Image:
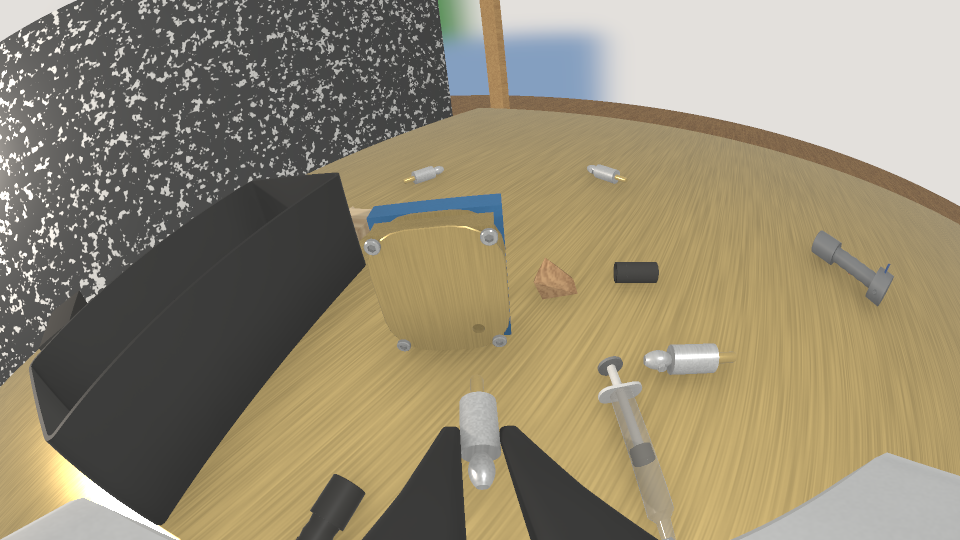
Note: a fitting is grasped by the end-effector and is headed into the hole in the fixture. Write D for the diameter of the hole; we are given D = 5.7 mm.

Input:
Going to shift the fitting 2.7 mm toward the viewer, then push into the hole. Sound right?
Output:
No. Swing the fitting's rear end 3.9 degrees to the left and 2.2 degrees away from the viewer, pivoting on its tip. Then make that move, and push it straight in.

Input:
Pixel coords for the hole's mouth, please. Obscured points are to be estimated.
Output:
[478, 328]

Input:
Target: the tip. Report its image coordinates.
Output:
[476, 377]

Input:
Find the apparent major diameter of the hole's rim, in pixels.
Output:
13 px

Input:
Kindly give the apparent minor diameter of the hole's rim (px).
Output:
9 px

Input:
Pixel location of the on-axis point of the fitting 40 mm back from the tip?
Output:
[481, 467]

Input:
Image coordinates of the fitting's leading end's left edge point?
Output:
[471, 378]

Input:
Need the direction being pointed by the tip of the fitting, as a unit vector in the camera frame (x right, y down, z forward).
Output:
[-0.05, -0.54, 0.84]

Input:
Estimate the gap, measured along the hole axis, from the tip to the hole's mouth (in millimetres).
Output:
25.9 mm

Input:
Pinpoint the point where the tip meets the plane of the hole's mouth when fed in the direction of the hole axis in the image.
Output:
[477, 332]

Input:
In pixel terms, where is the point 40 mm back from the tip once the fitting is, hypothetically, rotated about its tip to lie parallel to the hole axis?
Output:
[473, 468]
